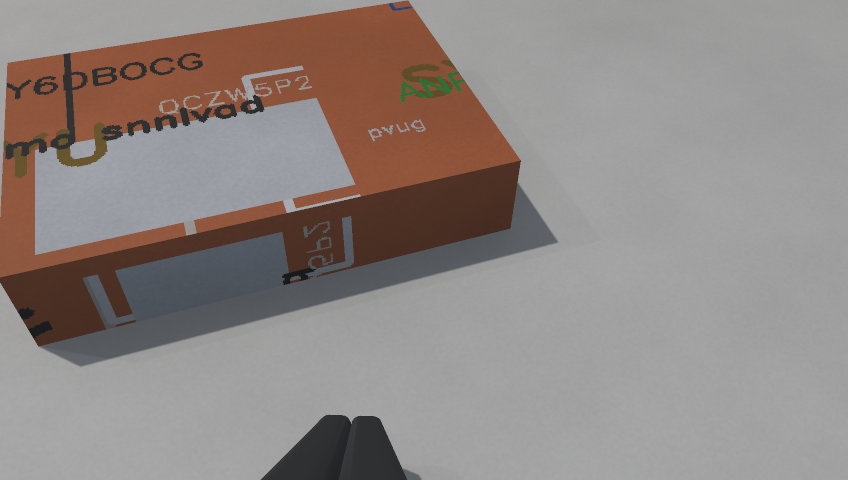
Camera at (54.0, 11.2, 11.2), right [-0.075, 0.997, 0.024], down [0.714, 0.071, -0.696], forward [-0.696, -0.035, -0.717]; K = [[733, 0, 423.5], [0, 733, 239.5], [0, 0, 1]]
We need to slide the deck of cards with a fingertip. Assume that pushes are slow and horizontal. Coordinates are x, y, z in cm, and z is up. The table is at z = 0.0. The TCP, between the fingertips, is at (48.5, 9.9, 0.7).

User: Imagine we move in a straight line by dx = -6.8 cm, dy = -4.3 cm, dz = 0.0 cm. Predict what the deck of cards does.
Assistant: It slides, and turns clockwise by about 25° (seen from above).
